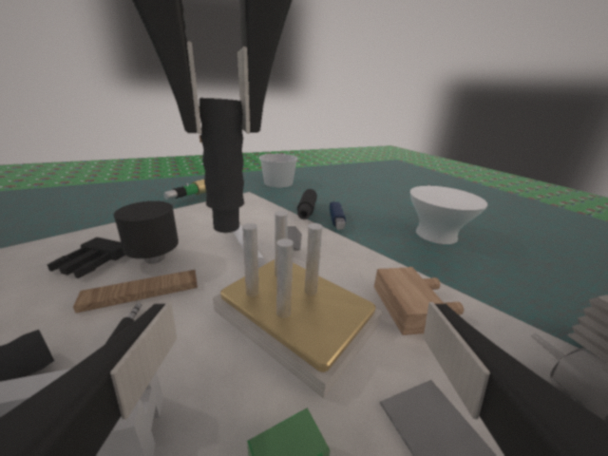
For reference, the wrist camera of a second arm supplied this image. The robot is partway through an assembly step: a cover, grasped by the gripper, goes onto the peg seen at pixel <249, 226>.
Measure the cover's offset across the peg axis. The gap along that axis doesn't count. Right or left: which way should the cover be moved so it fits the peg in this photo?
right

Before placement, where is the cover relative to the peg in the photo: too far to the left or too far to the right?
It's too far to the left.

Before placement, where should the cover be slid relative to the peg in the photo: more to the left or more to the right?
It should be slid more to the right.

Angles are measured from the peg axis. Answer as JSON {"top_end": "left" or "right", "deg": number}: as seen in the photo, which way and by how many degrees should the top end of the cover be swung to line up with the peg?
{"top_end": "left", "deg": 2}
